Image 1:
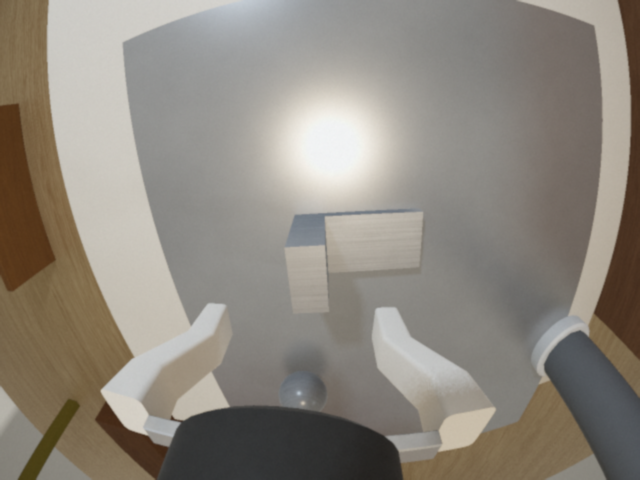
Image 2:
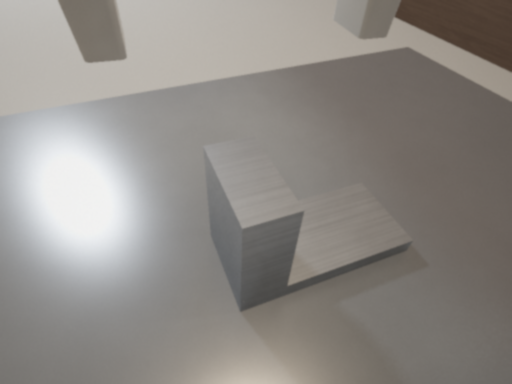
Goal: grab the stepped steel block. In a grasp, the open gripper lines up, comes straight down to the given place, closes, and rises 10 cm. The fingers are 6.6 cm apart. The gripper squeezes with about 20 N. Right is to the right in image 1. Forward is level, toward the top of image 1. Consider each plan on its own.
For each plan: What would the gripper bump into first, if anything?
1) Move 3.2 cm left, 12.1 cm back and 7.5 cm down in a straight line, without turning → Nothing
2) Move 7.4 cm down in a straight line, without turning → Nothing
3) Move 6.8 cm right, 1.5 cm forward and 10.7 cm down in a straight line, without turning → The stepped steel block
